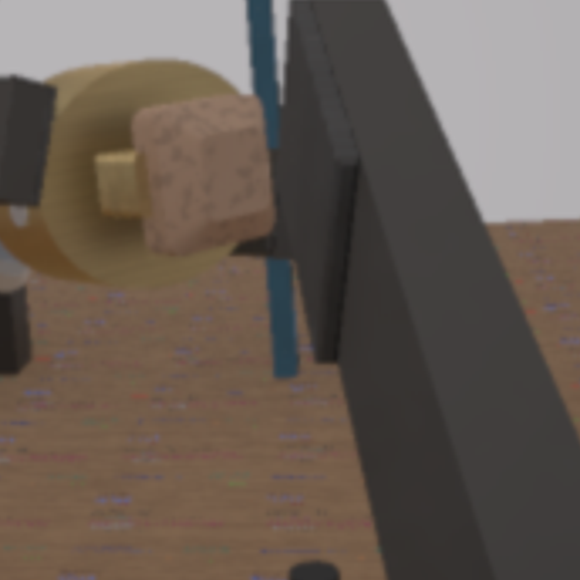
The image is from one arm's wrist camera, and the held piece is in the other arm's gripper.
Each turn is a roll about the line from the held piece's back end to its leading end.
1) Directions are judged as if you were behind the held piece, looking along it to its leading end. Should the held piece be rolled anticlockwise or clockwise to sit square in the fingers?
anticlockwise

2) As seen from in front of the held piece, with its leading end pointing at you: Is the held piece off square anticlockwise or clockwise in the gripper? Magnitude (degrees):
19° anticlockwise

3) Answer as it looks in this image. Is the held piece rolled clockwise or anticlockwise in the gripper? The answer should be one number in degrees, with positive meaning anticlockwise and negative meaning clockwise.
19

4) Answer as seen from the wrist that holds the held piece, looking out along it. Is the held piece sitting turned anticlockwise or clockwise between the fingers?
clockwise

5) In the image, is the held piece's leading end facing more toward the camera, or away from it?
toward
